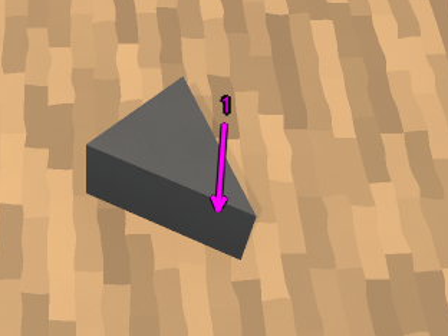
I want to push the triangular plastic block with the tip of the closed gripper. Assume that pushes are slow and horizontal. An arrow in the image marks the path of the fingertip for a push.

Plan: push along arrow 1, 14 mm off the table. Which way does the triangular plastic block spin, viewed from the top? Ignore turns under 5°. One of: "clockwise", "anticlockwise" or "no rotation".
clockwise
